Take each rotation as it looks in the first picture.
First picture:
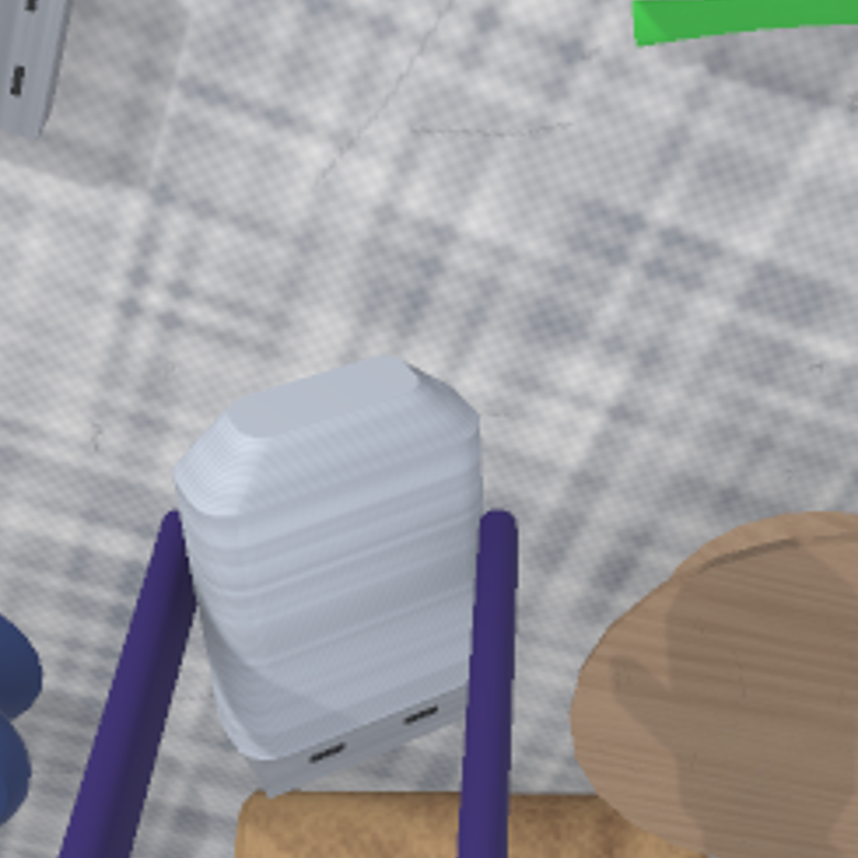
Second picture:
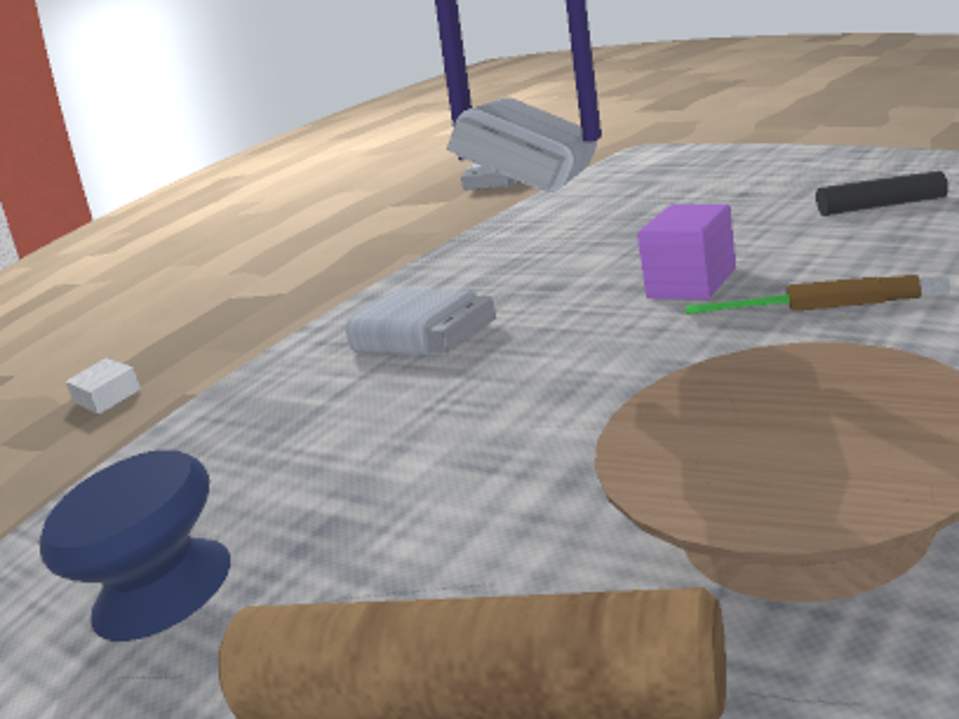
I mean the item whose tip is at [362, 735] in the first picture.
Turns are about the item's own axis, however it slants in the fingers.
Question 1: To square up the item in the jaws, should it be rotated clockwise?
Yes
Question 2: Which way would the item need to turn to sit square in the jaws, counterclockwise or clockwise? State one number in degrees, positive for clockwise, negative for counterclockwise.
31
